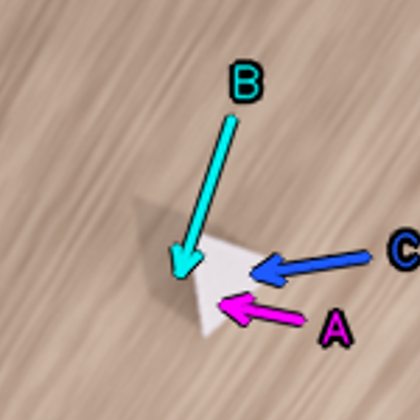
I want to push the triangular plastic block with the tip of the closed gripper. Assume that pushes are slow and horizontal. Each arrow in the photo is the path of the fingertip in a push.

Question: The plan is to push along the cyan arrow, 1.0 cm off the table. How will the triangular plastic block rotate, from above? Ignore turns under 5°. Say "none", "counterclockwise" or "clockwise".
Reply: counterclockwise
